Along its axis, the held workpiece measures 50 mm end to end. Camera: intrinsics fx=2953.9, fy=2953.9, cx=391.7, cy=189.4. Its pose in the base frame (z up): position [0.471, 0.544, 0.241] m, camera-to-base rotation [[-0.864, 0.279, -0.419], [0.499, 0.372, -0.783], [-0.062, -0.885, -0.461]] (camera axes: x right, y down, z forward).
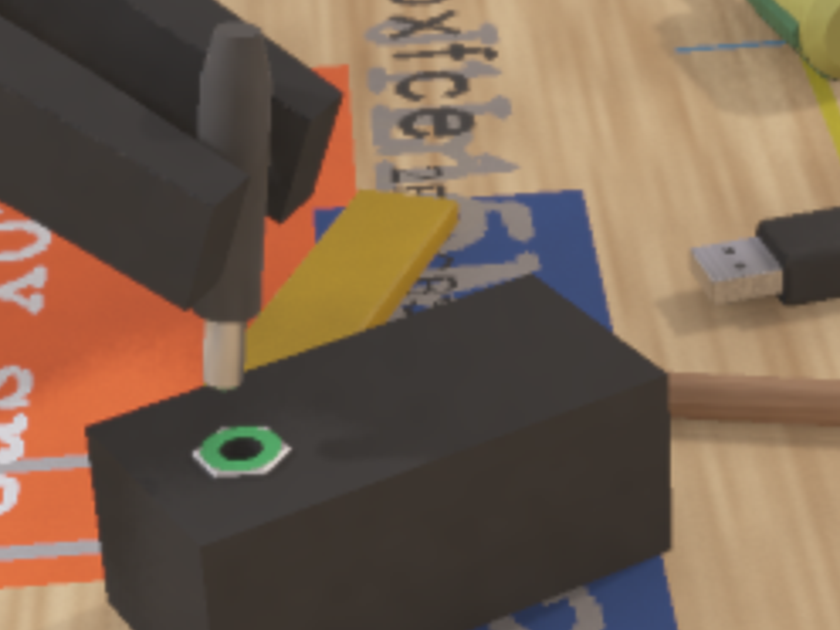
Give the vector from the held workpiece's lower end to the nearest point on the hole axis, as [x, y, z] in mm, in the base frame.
[-0.8, 1.9, 0.0]

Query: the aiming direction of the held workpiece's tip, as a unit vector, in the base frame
[0.15, 0.01, -0.99]

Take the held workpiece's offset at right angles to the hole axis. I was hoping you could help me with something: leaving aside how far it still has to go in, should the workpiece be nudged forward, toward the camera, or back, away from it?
forward

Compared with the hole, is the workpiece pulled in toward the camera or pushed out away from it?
Pushed out

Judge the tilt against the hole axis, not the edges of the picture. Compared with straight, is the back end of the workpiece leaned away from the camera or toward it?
Away from the camera

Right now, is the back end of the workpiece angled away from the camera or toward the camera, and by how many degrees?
Away from the camera, 4 degrees

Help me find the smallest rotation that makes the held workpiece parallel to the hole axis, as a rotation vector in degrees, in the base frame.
[-1, 9, 0]

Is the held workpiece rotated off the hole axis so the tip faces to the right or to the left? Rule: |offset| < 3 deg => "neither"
Left

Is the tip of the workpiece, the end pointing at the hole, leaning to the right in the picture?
No
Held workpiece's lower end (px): x=223, y=383
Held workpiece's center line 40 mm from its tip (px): x=235, y=101
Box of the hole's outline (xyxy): [218, 436, 263, 461]
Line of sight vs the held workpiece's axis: 64 deg
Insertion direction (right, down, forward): [0.06, 0.89, 0.46]
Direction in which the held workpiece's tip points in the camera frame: [-0.06, 0.92, 0.38]
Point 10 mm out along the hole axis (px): x=234, y=385
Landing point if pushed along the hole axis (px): x=229, y=444
